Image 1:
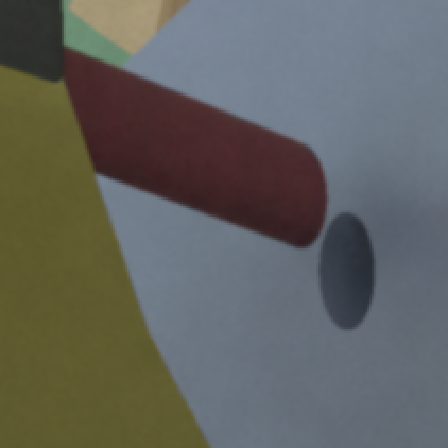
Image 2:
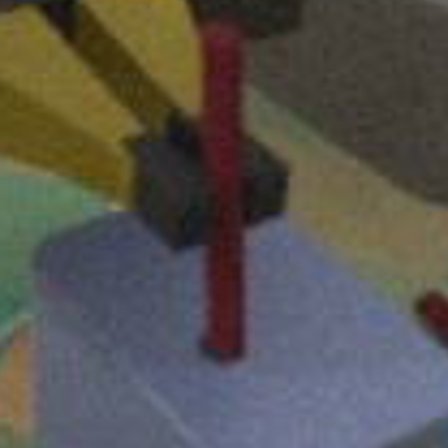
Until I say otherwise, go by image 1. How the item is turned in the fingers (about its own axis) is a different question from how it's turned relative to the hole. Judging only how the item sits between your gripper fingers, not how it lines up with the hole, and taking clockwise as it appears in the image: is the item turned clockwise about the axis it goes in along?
No

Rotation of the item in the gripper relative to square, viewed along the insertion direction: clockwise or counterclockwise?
Counterclockwise

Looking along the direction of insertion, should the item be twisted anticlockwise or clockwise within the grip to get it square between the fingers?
clockwise

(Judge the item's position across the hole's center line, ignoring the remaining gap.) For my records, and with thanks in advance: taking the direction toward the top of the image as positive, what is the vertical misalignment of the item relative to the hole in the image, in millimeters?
+3.5 mm

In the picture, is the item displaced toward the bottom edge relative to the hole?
No

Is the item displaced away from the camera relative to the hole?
Yes

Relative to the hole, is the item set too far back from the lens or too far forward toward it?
Too far back from the lens, 1.9 mm.

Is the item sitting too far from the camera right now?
Yes

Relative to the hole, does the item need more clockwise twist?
Yes.

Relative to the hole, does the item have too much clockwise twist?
No.

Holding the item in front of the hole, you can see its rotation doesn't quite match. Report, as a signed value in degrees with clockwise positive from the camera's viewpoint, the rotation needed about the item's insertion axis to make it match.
+5 degrees

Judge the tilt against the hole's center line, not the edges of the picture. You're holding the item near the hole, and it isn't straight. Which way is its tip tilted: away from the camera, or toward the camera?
away

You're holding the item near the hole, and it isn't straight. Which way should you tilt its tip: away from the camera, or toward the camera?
toward

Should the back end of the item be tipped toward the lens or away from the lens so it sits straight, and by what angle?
Away from the lens, 3°

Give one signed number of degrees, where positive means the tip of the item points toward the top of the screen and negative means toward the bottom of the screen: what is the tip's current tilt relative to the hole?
-2

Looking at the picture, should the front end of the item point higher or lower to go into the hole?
higher

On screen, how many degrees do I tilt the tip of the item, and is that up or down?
2°, up
